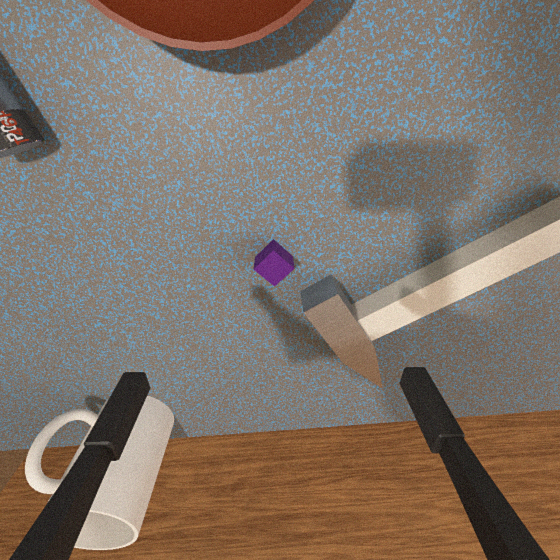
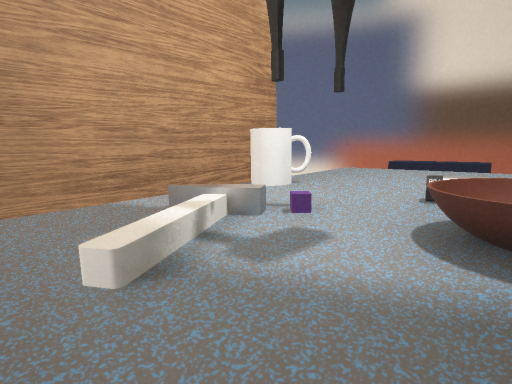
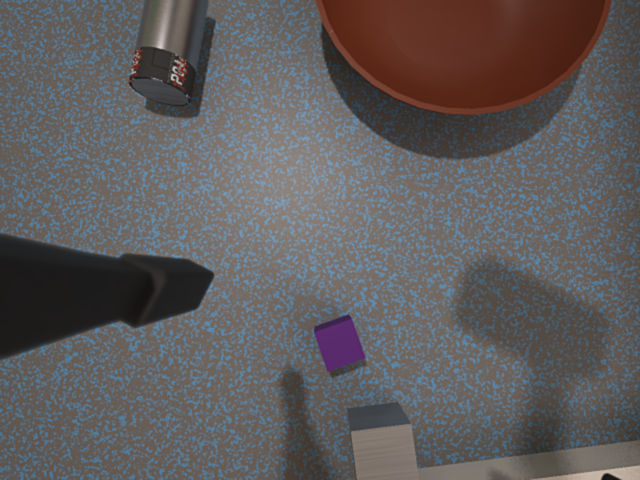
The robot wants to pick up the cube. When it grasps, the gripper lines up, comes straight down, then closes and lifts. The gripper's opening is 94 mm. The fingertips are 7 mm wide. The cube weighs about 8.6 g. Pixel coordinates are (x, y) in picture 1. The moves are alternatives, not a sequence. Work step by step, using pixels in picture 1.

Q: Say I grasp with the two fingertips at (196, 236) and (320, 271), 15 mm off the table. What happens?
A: Way in: clear.
The fingers overlap it by 6 mm from their tips.
Width at the pads: 22 mm
Once gripped, the pads press on it about 5° from head-on.
Weight: about 8.6 g
Center of mass: (274, 262), 6 mm horizontally from the middle of where it's gripped
The pads can hold that.
Answer: It's held firmly, and lifts cleanly.

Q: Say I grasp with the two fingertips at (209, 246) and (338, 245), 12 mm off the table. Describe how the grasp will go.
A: Way in: clear.
The fingers overlap it by 9 mm from their tips.
They only catch its edge, so the first finger pushes it aside.
Answer: A finger catches its edge, and pushes it aside.

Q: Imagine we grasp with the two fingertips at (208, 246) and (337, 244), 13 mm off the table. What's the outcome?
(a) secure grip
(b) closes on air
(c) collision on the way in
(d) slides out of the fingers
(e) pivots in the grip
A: Way in: clear.
The fingers overlap it by 8 mm from their tips.
They meet a corner or a slope.
That's too steep for friction to hold.
Answer: d

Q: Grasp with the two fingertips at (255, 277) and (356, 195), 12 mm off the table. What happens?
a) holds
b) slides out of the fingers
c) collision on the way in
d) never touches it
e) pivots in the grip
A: Way in: clear.
The fingers overlap it by 10 mm from their tips.
Width at the pads: 20 mm
Once gripped, the pads press on it head-on.
Weight: about 8.6 g
Center of mass: (274, 262), 0 mm horizontally from the middle of where it's gripped
The pads can hold that.
Answer: a

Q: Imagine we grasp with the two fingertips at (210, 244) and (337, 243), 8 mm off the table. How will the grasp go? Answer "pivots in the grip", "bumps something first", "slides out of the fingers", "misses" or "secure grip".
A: Way in: clear.
The fingers overlap it by 13 mm from their tips.
They meet a corner or a slope.
That's too steep for friction to hold.
Answer: slides out of the fingers

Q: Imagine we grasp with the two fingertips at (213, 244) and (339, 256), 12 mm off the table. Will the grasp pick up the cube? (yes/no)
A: Way in: clear.
The fingers overlap it by 9 mm from their tips.
They meet a corner or a slope.
That's too steep for friction to hold.
Answer: no
